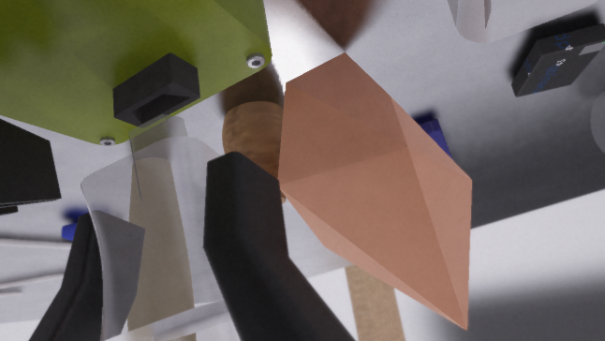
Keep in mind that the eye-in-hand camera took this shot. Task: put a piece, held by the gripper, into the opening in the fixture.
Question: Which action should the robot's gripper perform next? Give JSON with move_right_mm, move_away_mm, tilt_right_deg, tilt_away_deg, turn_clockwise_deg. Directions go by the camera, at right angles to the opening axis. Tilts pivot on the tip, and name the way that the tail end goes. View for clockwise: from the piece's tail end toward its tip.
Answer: {"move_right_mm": 1.7, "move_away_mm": -1.9, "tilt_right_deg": -7, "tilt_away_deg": 7, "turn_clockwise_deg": -14}

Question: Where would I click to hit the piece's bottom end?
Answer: (151, 126)

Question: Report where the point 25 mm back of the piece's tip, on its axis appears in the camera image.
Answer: (168, 209)

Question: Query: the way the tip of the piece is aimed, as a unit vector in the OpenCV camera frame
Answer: [-0.27, -0.89, 0.36]
